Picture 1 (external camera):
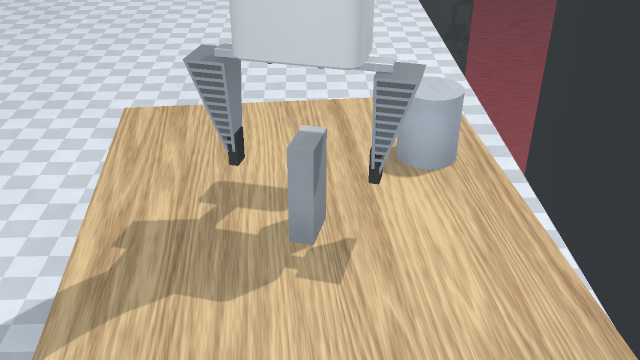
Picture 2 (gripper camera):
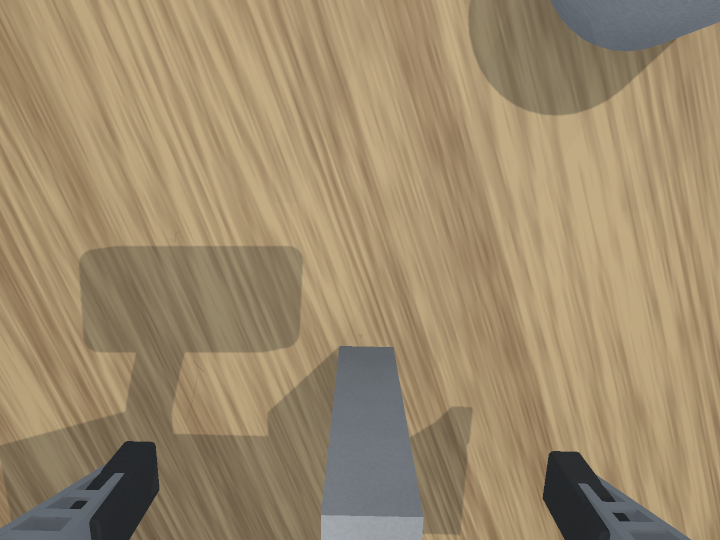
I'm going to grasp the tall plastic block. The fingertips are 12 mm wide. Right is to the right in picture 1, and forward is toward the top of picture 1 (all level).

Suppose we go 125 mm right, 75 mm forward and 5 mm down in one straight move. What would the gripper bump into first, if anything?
Nothing
